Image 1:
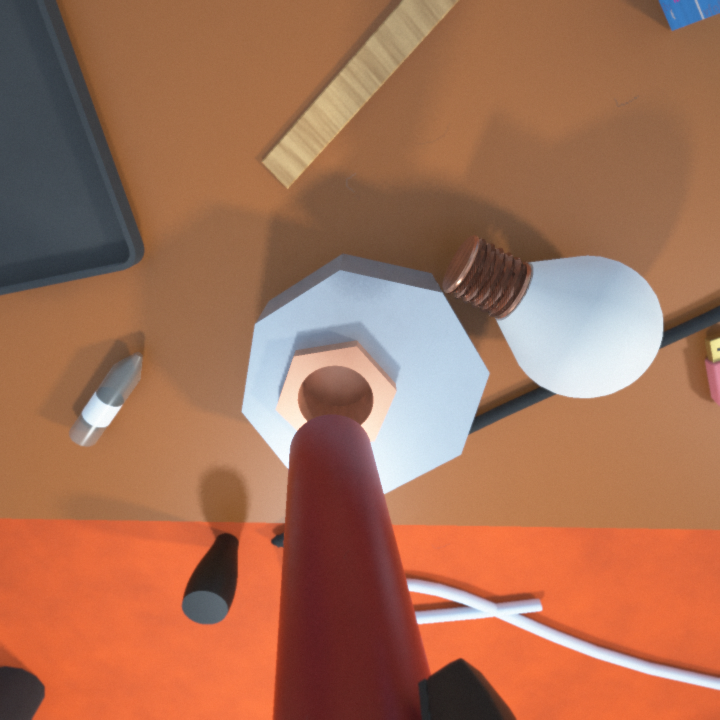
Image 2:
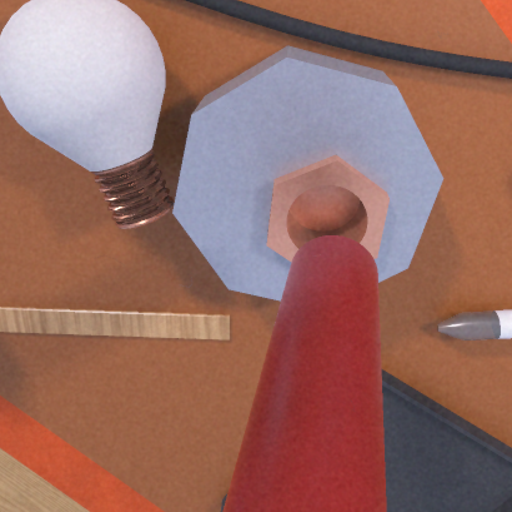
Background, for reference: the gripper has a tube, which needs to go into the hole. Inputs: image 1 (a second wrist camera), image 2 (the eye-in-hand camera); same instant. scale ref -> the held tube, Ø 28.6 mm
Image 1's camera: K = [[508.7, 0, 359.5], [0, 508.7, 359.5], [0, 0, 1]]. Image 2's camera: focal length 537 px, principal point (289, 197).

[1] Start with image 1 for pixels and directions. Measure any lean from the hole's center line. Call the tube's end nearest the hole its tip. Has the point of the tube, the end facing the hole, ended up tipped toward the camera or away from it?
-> Away from it
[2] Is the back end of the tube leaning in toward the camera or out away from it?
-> toward
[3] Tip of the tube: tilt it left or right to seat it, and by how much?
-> Right by 5°
